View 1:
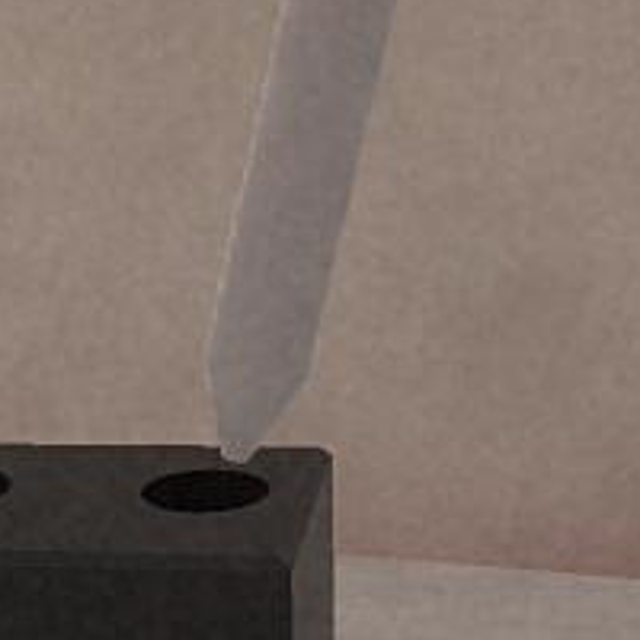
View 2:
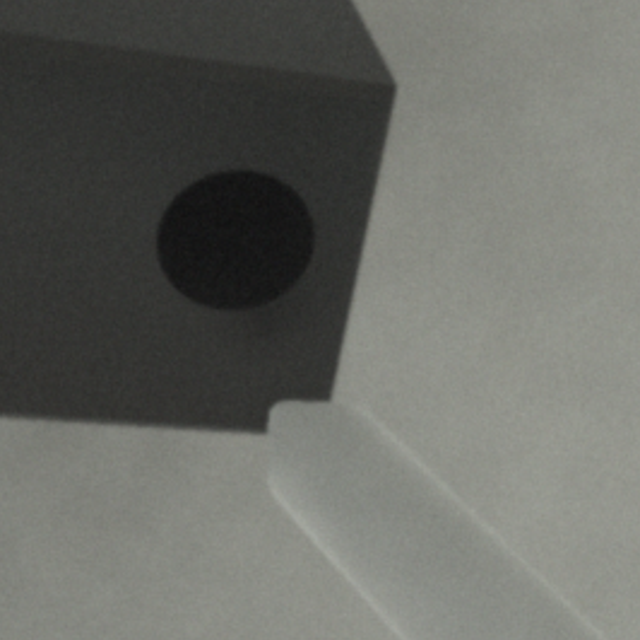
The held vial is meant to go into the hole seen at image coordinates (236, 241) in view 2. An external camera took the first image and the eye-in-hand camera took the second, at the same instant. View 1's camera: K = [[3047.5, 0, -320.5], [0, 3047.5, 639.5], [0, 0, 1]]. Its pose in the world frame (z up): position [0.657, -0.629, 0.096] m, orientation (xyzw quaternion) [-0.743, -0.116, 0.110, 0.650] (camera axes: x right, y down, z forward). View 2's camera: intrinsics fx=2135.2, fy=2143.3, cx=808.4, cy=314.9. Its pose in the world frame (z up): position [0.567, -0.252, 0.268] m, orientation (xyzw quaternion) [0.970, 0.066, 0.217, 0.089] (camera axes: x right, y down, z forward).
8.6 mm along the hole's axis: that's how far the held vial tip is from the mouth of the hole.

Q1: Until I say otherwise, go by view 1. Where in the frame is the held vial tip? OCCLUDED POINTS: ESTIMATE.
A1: (234, 458)
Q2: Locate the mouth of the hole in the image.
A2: (205, 490)
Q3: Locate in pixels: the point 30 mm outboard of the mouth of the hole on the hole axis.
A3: (197, 233)
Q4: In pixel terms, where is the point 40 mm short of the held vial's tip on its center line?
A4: (319, 93)
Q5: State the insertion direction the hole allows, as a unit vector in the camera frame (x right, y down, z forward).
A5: [0.09, 0.92, 0.37]
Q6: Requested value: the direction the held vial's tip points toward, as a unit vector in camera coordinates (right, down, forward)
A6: [-0.16, 0.93, 0.35]
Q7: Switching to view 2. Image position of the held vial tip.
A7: (283, 414)
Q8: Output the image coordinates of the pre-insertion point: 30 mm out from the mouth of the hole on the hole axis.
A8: (284, 396)
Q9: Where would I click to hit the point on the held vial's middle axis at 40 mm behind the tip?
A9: (480, 617)
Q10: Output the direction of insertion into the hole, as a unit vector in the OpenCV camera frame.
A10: [-0.35, -0.45, 0.82]
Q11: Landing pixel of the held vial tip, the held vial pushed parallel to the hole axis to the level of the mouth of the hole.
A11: (270, 371)
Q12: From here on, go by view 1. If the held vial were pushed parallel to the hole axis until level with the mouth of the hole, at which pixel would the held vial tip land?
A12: (236, 533)
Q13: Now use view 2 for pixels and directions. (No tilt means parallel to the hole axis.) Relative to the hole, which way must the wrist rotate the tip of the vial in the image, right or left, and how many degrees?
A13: Right, 14 degrees
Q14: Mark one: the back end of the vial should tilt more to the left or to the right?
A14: left
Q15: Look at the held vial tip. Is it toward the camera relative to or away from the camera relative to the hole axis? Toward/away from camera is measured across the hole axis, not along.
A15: away
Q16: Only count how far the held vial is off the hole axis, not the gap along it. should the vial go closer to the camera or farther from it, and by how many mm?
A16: closer to the camera, 14.3 mm
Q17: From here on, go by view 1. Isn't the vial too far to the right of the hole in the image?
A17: Yes
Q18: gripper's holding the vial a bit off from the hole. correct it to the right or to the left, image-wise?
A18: to the left
